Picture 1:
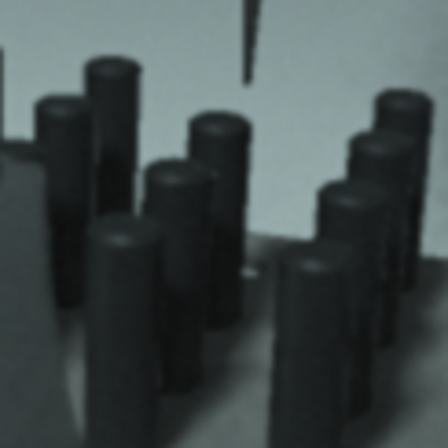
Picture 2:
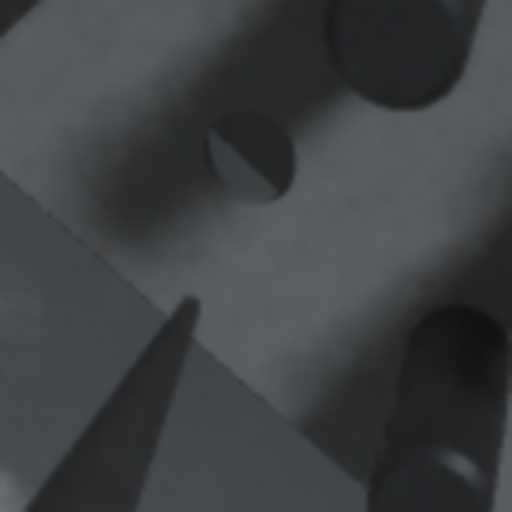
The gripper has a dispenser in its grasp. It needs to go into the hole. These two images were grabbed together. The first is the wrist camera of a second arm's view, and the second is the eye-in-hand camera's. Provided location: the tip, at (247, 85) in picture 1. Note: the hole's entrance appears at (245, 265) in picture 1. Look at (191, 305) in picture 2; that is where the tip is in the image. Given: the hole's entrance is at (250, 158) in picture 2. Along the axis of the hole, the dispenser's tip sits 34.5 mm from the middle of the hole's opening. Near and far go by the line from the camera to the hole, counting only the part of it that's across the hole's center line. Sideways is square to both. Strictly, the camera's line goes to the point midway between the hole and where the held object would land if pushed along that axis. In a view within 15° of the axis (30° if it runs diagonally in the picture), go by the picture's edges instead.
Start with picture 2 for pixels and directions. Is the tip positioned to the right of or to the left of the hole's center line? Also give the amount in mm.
right, 2 mm

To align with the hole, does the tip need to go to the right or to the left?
left

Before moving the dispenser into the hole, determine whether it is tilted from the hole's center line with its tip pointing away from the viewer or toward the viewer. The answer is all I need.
toward

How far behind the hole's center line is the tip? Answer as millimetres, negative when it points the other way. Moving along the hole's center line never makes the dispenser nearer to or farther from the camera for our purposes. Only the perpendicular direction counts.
1

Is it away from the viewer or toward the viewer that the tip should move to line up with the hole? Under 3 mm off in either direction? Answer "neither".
neither
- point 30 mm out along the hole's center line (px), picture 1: (254, 112)
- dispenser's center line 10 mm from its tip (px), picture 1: (250, 31)
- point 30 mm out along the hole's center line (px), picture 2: (191, 261)
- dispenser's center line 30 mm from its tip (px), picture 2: (108, 465)
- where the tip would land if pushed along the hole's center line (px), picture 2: (258, 181)
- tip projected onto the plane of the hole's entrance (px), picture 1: (237, 262)
